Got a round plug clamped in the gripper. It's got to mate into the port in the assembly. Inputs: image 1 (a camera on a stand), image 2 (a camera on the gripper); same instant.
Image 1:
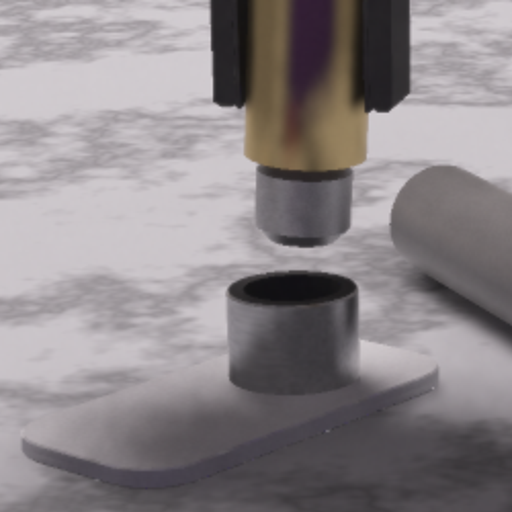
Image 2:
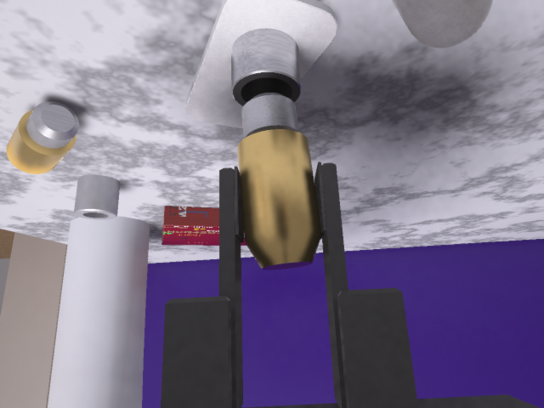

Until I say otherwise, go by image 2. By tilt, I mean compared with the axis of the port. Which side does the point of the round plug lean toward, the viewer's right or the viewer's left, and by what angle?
The viewer's left, 4°

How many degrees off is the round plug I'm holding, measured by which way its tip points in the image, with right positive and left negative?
-4°

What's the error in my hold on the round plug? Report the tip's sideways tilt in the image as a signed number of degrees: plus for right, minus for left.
-4°

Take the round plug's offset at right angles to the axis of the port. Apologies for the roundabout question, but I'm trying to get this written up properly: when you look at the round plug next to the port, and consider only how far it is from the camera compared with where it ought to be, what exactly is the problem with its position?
It's too close to the camera

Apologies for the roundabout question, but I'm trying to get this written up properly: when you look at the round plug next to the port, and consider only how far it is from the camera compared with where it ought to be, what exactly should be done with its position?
Move it farther from the camera

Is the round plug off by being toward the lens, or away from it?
Toward the lens, 5.4 mm.
